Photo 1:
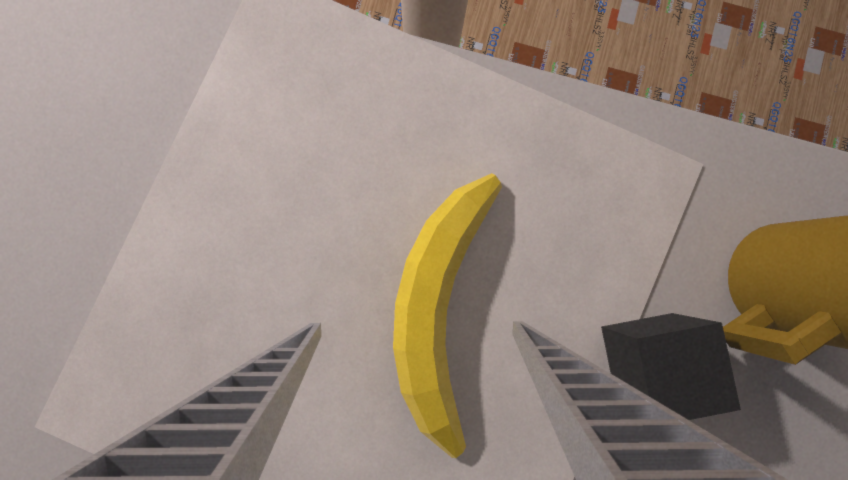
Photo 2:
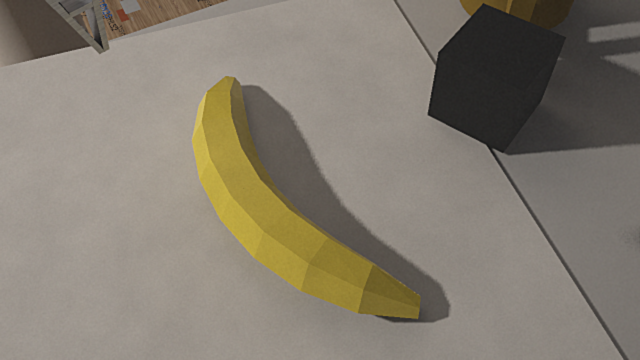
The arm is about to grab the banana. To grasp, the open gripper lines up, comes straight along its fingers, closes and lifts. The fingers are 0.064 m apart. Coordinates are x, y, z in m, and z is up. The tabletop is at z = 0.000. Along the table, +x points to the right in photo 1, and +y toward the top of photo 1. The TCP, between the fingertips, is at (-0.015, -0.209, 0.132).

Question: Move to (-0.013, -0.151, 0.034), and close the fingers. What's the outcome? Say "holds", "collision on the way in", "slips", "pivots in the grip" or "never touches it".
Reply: never touches it
